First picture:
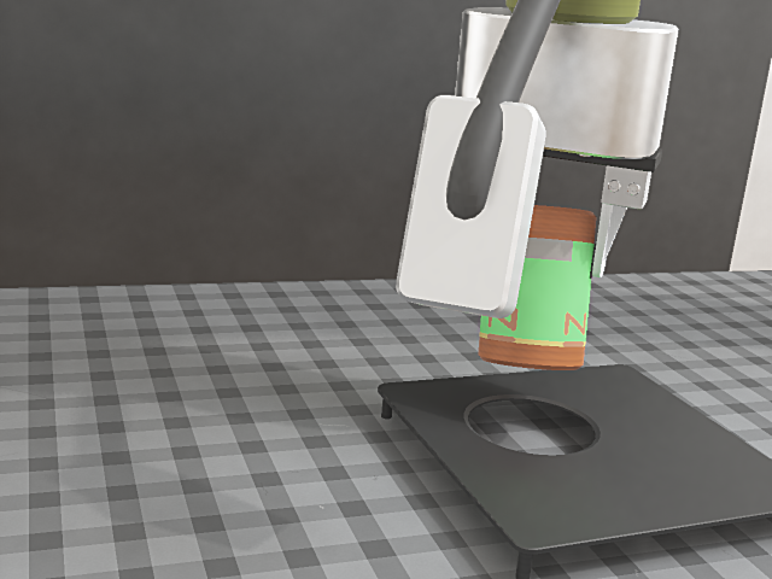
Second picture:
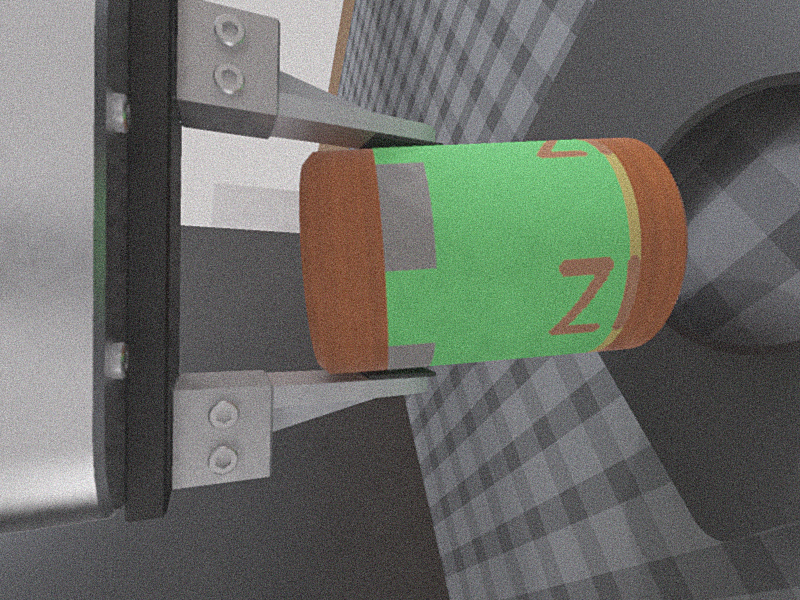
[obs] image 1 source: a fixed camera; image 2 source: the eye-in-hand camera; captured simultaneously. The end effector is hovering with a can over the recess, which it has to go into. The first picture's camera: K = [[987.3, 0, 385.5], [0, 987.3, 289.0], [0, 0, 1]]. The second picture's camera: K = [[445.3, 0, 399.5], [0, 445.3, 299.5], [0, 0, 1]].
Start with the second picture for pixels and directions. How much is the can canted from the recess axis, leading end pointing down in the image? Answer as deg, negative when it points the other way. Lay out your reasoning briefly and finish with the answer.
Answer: Leading end at (620, 245)
50 mm back along its center line: (402, 260)
If it were straight, that would be at (417, 230)
The difference has a component of 35.6 px down in the image
At about 4.92 px/mm, that's 35.6 / 4.92 = 7.2 mm
Its back end leans asin(7.2 / 50) = 8° that way, so its leading end points up in the image
Answer: -8
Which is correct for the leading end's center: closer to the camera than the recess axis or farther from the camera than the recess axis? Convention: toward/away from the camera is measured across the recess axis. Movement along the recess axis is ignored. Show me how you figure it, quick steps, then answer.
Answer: The second picture: leading end at (620, 245), recess at (739, 220)
The first picture: leading end at (529, 363), recess at (531, 422)
Let g be the gap along the axis, d the offset away from the second picture's camera, and s the offset downward in the second picture
s ≈ 8.2 mm
In the second picture it looks 20.1 mm out along the axis: 0.55 g + 0.83 d - 0.05 s = 20.1
In the first picture it looks 25.7 mm out along the axis: 0.91 g + 0.39 d + 0.14 s = 25.7
Solving: g = 22.9 mm, d = 9.5 mm
Answer: Farther
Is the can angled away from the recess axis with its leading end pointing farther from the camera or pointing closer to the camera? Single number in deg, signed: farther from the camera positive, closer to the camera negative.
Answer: -14
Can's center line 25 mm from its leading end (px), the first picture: (534, 307)
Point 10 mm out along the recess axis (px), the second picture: (708, 216)
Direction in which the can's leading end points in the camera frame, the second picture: [0.99, -0.07, 0.08]
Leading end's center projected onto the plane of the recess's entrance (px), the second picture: (691, 251)
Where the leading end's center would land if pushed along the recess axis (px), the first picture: (523, 410)
